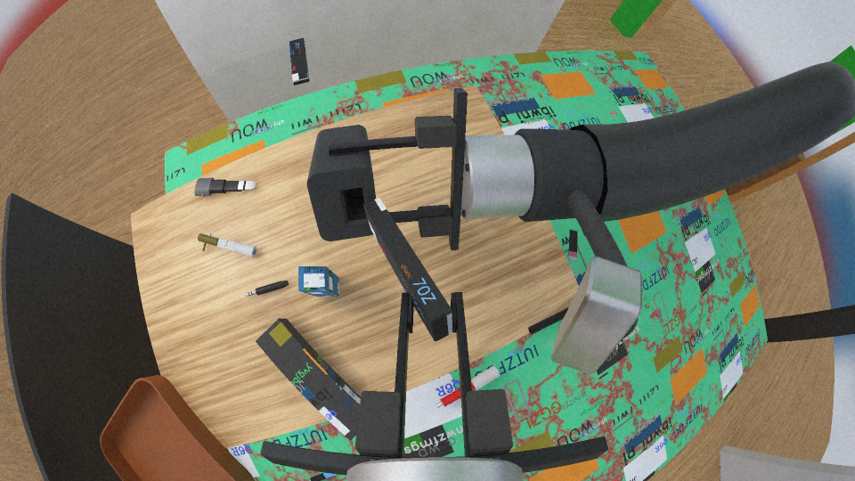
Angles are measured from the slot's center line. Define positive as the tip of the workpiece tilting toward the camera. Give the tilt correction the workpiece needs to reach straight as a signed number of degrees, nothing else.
-4

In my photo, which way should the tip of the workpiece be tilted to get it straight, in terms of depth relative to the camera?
Away from the camera

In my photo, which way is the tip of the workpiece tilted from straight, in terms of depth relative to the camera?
Toward the camera

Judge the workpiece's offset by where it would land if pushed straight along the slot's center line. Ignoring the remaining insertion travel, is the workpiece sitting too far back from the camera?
Yes.

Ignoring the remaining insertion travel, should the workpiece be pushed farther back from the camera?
No.

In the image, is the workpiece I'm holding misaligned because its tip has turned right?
No

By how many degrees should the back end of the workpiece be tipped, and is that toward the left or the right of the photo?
15°, toward the left.

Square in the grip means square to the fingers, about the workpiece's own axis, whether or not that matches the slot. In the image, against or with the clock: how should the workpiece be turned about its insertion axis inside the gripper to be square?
with the clock

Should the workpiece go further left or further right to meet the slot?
left

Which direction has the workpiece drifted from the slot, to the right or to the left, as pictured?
It has drifted to the right.

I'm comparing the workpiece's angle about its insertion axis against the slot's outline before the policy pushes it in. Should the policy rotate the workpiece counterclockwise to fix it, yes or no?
No.

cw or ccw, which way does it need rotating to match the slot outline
cw

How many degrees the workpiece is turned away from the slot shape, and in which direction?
7° counterclockwise
